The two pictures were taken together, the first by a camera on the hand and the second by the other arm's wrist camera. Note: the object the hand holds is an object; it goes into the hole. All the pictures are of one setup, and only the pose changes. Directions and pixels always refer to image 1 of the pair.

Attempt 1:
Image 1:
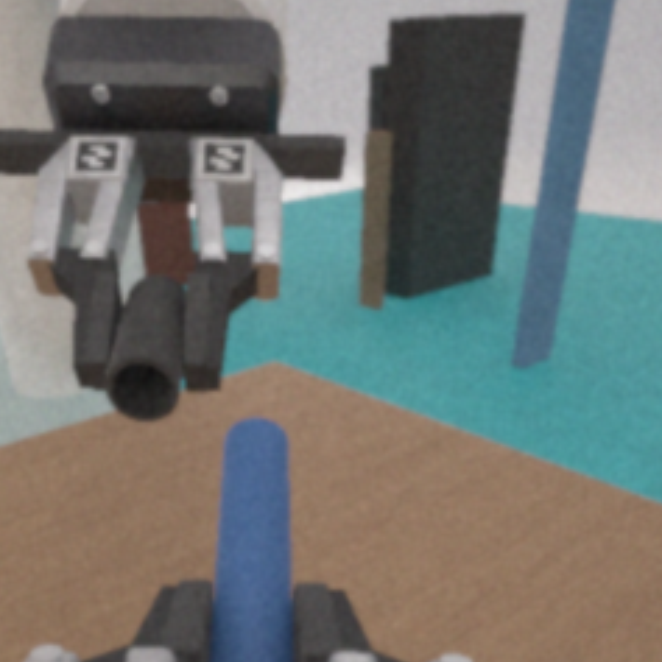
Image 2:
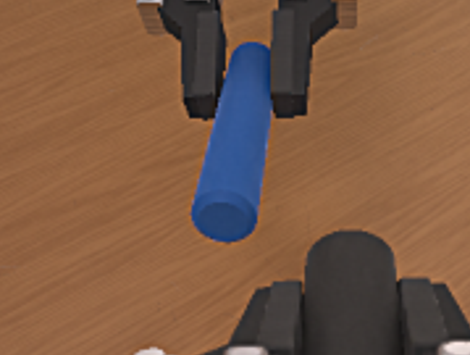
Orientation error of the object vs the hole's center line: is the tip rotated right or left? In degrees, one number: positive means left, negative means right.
0

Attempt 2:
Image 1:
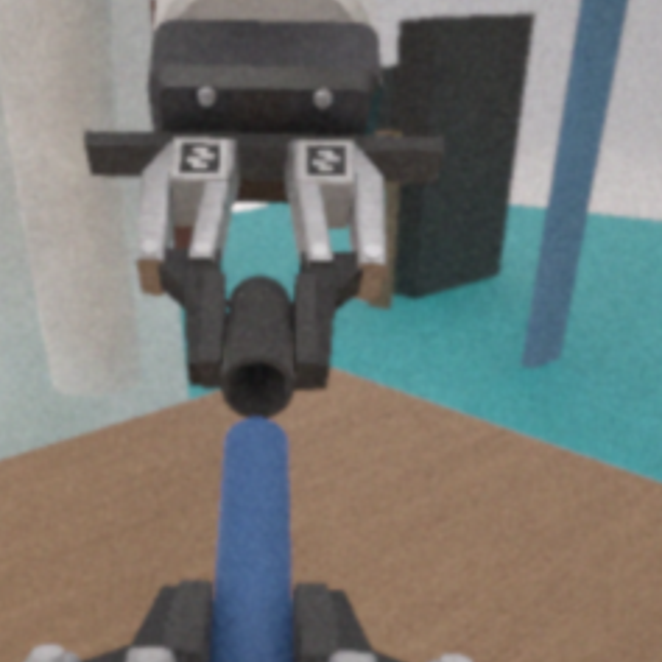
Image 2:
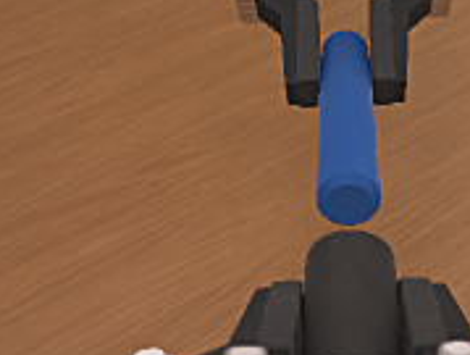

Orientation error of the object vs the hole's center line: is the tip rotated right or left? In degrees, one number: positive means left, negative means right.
0
